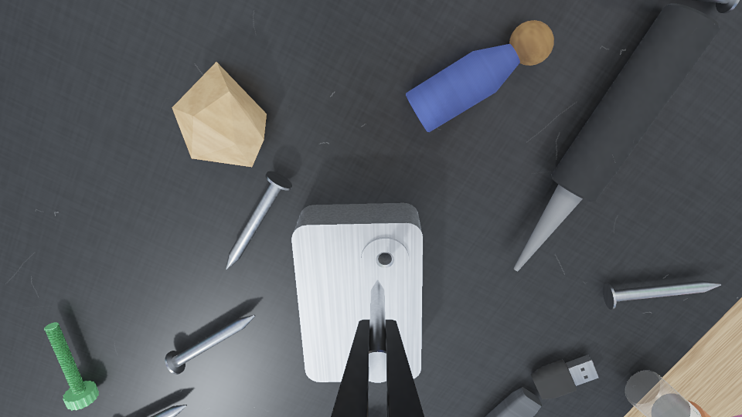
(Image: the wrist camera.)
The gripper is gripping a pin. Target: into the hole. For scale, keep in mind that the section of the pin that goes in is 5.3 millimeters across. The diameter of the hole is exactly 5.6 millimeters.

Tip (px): (377, 280)
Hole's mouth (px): (384, 260)
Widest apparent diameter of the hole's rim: 14 px
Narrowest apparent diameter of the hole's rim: 12 px
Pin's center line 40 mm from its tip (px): (377, 347)
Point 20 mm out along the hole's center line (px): (385, 287)
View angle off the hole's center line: 29°
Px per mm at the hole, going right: 2.5
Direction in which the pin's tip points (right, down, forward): [0.00, -0.39, 0.92]

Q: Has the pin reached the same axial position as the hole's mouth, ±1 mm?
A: No
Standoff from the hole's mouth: 5.9 mm
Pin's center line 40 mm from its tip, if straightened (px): (377, 347)
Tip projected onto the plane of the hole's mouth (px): (377, 273)

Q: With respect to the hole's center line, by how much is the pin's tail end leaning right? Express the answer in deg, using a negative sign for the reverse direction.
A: 0

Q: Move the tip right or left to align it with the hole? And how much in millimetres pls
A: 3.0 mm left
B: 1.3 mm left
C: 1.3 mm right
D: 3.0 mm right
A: D

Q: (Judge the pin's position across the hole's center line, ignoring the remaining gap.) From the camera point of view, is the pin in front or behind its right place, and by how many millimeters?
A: Behind, 6.0 mm
